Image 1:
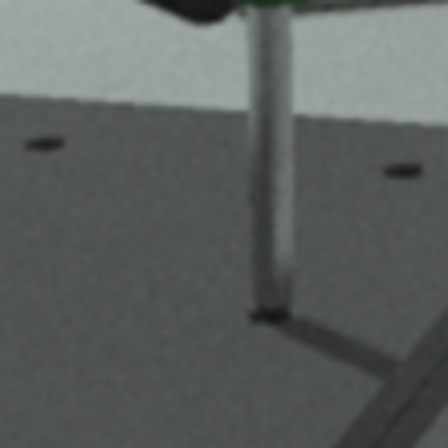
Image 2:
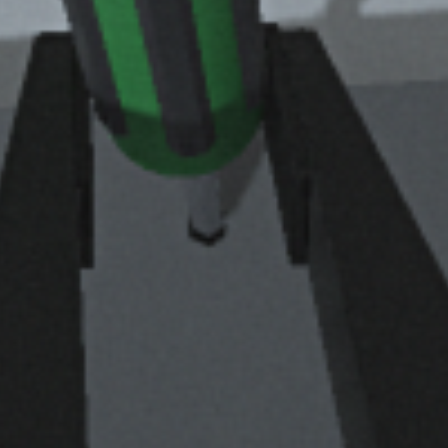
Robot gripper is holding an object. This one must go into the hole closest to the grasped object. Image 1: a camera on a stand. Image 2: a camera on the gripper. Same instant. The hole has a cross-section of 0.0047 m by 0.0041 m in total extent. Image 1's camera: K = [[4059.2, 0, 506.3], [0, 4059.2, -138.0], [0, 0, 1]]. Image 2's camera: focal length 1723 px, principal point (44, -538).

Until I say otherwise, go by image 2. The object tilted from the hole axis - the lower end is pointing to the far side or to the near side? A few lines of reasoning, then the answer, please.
Lower end at (207, 219)
50 mm back along its center line: (166, 22)
If it were straight, that would be at (189, 34)
The difference has a component of 14.6 px to the far side
At about 9.87 px/mm, that's 14.6 / 9.87 = 1.5 mm
Its back end leans asin(1.5 / 50) = 2° that way, so its lower end points to the near side
So: Near side
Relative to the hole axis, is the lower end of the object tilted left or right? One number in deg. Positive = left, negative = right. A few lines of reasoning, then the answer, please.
Lower end at (207, 219)
50 mm back along its center line: (166, 22)
If it were straight, that would be at (189, 34)
The difference has a component of 21.7 px left
At about 10.31 px/mm, that's 21.7 / 10.31 = 2.1 mm
Its back end leans asin(2.1 / 50) = 2° that way, so its lower end points right
So: -2
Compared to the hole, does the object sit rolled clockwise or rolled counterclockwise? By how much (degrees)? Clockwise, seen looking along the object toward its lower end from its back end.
Can't tell exactly from this view: probably between 7° clockwise and 23° counterclockwise. A closer look or another angle would help.
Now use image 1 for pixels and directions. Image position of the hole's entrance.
(272, 315)
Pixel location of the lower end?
(272, 302)
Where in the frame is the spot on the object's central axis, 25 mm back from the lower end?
(269, 49)
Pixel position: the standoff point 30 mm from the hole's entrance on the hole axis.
(255, 14)
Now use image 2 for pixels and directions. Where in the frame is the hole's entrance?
(207, 224)
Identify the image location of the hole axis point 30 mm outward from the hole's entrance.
(197, 123)
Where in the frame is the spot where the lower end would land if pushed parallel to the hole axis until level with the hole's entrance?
(208, 223)
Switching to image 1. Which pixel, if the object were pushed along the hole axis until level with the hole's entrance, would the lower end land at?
(273, 315)
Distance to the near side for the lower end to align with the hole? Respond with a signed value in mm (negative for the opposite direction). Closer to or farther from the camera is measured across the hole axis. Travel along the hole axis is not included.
-0.1
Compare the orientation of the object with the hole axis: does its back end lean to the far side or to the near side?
Far side
